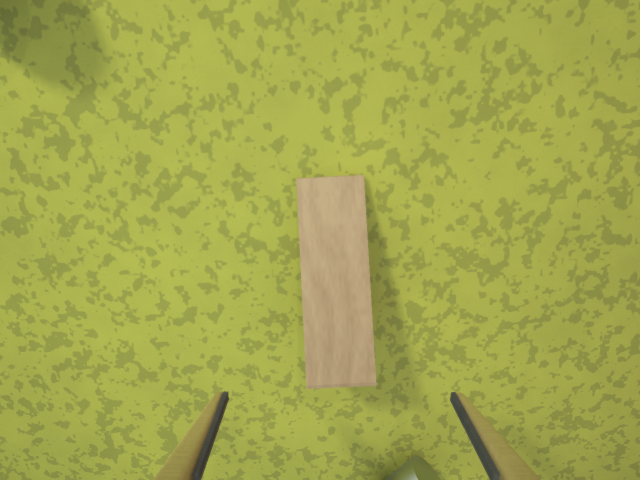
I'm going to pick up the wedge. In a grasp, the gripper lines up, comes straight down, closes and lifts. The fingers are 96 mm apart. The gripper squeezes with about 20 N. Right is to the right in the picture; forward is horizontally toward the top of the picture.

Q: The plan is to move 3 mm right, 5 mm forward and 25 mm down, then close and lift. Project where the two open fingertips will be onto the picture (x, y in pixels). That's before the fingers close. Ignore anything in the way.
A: (245, 350) and (438, 351)

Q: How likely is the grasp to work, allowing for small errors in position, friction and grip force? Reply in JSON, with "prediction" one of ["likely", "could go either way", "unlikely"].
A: {"prediction": "could go either way"}

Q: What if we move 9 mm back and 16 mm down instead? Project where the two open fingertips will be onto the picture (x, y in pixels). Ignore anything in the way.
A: (238, 387) and (436, 388)

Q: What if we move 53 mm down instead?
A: (251, 330) and (416, 330)

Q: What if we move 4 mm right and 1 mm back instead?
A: (238, 396) and (459, 396)

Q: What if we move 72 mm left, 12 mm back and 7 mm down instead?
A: (77, 406) and (285, 407)

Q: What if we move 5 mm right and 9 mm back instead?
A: (241, 412) and (459, 413)
